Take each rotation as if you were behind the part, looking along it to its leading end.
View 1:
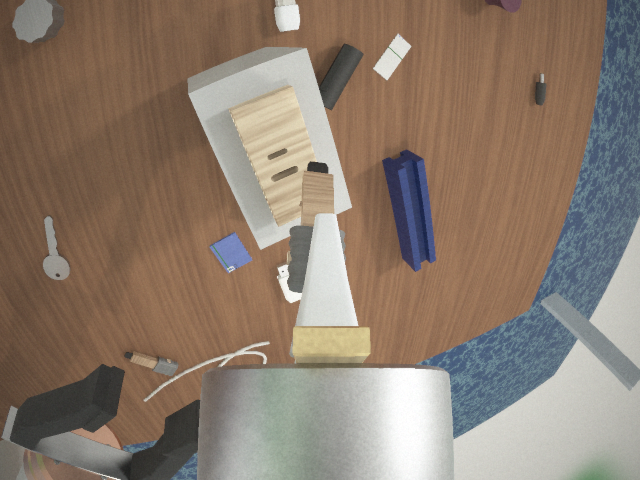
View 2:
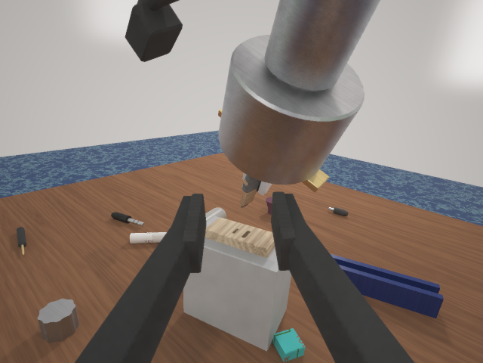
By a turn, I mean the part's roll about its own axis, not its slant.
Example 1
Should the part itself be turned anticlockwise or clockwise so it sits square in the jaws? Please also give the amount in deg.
anticlockwise, 11 deg
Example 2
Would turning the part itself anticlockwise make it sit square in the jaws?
yes
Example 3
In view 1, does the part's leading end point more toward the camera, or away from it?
away
